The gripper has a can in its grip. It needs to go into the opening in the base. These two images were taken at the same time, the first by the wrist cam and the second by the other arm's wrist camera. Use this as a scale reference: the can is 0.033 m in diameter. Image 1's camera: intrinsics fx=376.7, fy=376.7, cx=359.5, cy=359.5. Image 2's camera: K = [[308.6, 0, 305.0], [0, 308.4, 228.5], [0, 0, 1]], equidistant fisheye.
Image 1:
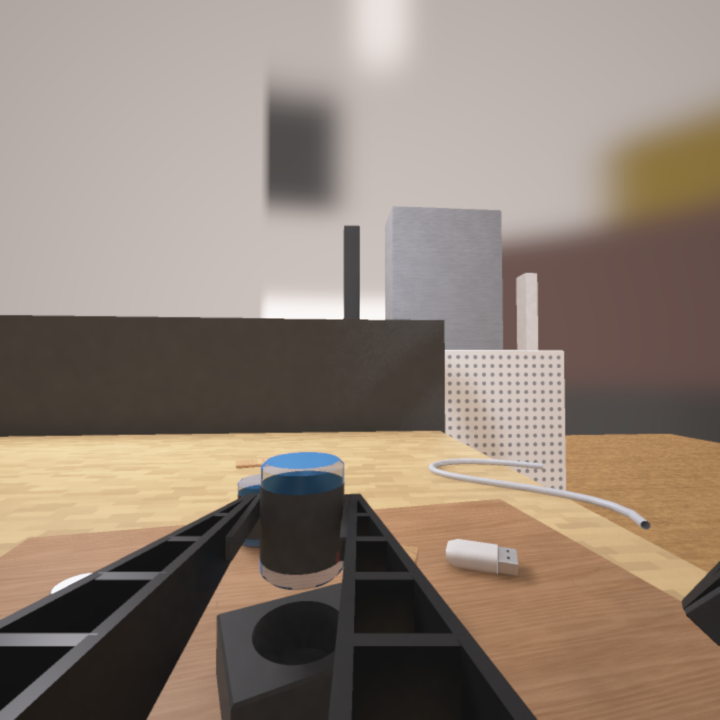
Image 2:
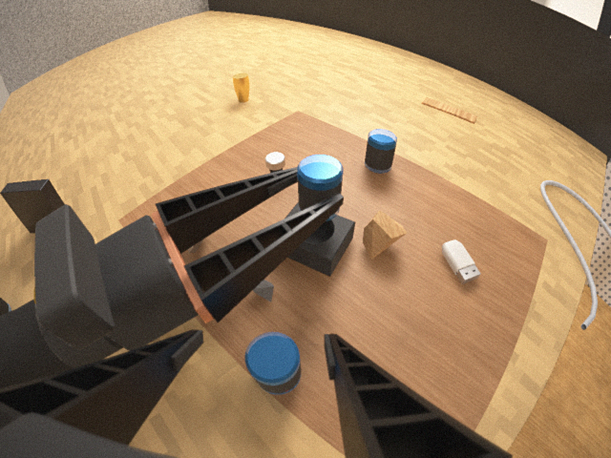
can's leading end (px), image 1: (302, 569)
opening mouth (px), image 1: (300, 629)
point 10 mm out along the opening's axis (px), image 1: (300, 602)
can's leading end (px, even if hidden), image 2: (319, 208)
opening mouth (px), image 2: (313, 227)
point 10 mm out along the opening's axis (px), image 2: (314, 219)
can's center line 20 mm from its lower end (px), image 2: (319, 190)
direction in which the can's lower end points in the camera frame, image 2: [0.01, 0.65, 0.76]
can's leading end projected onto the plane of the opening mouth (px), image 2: (318, 224)
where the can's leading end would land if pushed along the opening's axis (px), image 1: (302, 620)
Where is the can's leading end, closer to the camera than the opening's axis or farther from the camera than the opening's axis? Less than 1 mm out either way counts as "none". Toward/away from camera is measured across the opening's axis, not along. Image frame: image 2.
farther
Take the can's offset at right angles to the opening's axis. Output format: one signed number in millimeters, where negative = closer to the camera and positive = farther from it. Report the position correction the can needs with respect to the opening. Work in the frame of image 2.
-3.0
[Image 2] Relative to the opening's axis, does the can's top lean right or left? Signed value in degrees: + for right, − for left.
0
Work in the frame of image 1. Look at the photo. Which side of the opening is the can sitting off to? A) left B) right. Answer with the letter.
B
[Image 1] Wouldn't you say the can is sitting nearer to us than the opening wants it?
No
